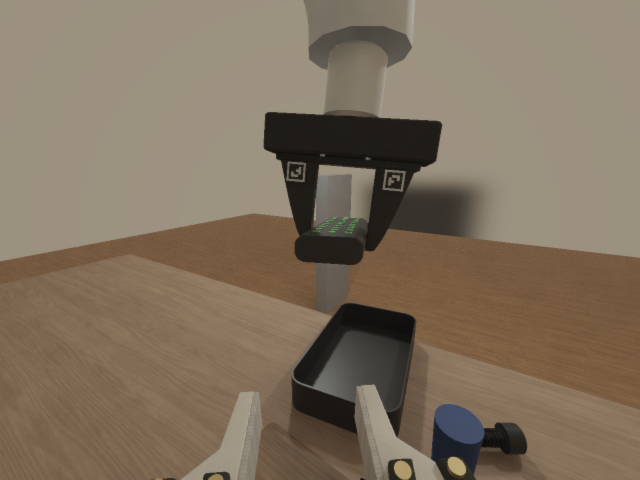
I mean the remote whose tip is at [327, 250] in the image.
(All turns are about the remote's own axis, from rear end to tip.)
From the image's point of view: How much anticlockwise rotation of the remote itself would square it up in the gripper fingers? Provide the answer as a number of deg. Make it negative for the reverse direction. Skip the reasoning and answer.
-5
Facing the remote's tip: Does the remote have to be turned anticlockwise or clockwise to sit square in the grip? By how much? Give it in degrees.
5° clockwise
